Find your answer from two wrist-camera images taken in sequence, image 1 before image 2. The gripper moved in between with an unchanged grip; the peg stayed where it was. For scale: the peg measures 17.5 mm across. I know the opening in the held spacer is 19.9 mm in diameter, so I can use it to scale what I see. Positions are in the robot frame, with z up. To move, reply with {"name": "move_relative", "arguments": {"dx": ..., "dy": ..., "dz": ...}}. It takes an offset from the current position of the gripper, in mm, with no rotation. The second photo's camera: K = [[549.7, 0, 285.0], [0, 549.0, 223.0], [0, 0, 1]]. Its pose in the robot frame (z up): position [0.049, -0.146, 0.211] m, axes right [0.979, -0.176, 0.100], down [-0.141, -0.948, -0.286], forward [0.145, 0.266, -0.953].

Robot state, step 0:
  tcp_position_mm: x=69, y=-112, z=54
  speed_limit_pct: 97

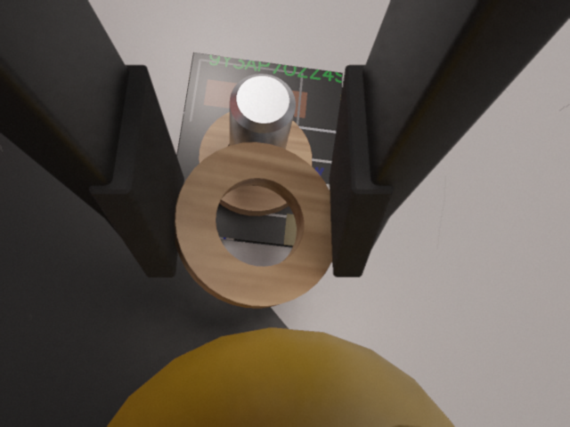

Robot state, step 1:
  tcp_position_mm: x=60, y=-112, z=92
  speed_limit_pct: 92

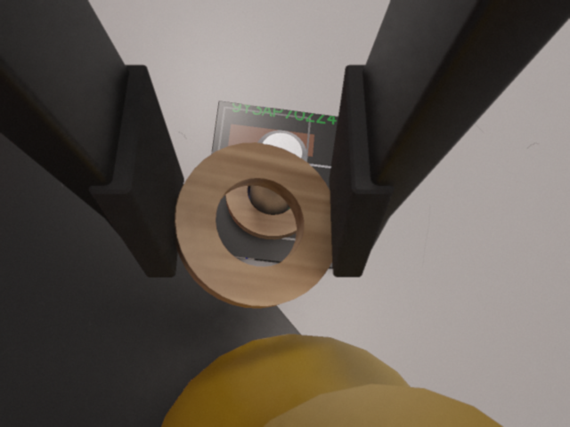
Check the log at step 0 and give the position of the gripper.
x=69, y=-112, z=54
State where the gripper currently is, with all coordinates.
x=60, y=-112, z=92
